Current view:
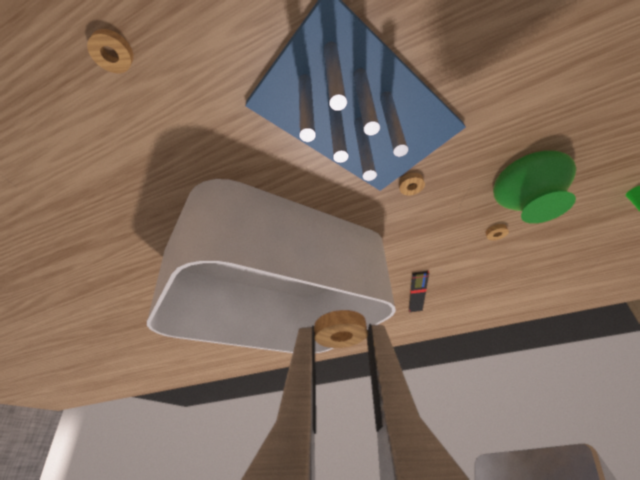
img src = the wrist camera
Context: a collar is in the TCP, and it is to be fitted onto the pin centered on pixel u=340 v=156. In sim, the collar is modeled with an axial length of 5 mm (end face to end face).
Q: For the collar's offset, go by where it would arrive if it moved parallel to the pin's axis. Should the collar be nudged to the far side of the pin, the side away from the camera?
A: No

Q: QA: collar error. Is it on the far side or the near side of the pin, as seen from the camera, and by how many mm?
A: Far side, 2.4 mm

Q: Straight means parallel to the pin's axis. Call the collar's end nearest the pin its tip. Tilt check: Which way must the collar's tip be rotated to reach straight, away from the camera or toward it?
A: The tip must be rotated 6° toward the camera.

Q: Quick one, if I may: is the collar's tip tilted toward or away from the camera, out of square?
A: Away

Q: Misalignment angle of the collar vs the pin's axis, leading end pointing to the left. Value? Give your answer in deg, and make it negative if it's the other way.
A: +2

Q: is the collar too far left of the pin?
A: yes

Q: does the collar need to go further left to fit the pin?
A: no

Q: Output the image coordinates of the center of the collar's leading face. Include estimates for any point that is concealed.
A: [339, 322]

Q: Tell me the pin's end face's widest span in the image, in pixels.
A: 14

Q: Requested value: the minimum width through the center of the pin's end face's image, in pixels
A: 11

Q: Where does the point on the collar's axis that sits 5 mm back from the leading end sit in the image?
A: [341, 336]

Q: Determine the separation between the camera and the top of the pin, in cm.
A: 16.3 cm

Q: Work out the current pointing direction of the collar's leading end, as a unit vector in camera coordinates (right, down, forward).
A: [-0.08, -0.75, 0.65]

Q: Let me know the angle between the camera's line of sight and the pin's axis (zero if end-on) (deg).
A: 42

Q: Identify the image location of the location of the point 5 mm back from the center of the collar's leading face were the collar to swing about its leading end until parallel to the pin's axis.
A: [341, 337]

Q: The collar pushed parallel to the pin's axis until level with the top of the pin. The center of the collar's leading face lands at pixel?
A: [325, 162]
